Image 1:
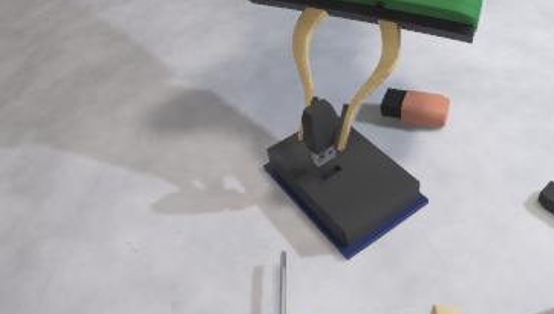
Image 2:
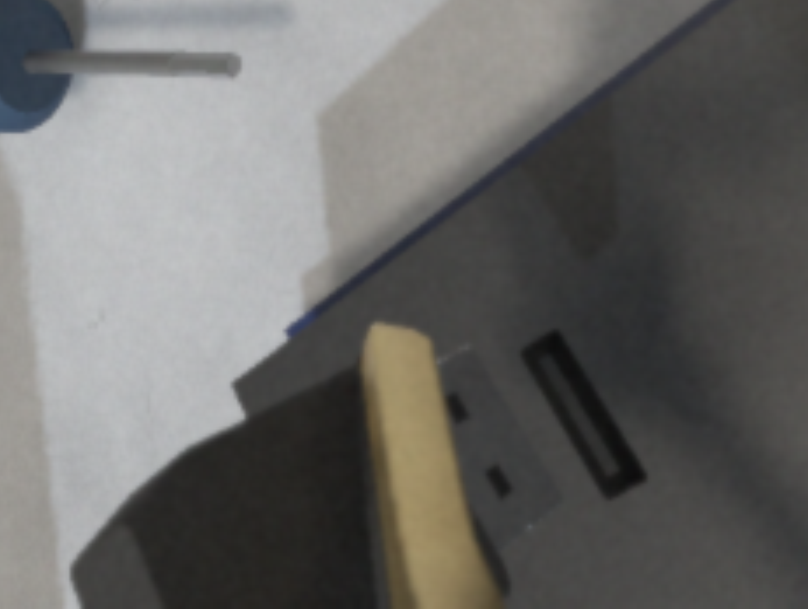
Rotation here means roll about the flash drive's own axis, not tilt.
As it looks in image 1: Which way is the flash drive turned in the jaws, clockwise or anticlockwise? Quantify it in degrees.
Clockwise, 31°
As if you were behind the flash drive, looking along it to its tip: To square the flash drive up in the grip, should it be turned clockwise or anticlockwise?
Anticlockwise
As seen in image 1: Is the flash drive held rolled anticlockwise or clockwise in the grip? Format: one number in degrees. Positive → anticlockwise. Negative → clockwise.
-31
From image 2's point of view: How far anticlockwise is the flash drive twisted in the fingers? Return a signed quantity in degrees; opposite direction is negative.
-31
